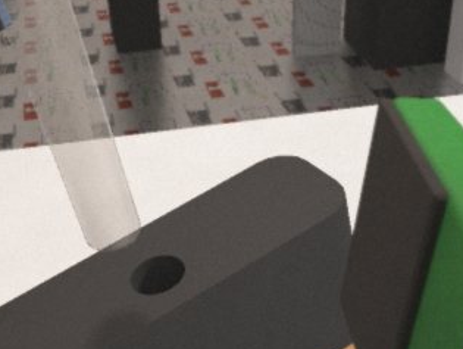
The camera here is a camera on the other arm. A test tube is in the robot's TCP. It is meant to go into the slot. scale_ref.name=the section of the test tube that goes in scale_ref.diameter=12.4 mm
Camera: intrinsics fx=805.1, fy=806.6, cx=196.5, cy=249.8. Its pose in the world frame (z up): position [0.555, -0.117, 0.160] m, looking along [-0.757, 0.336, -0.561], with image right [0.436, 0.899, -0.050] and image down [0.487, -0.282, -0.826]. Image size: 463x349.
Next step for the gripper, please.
Tilt the test tube's back end 2.4 deg to the left, pivoting on its tip. Move the test tube 5.6 mm to the right and 0.5 mm away from the viewer. Then slide it straight in.
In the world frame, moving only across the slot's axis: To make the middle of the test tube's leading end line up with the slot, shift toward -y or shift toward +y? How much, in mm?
+y, 5.5 mm
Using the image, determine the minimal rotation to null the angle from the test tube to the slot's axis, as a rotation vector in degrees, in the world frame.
[2, -1, 0]
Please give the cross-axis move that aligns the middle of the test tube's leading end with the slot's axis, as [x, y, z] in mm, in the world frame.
[0.4, 5.5, 1.2]
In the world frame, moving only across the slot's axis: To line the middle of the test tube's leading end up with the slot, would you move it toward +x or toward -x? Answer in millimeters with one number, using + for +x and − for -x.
0.4
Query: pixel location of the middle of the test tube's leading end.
[114, 234]
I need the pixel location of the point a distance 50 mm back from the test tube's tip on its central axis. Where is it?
[38, 19]
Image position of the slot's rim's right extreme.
[183, 264]
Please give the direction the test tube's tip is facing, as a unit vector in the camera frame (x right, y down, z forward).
[0.20, 0.74, 0.64]
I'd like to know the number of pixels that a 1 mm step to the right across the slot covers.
4.4
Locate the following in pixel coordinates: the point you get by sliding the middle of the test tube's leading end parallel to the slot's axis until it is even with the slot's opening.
[135, 285]
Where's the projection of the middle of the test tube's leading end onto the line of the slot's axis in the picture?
[138, 223]
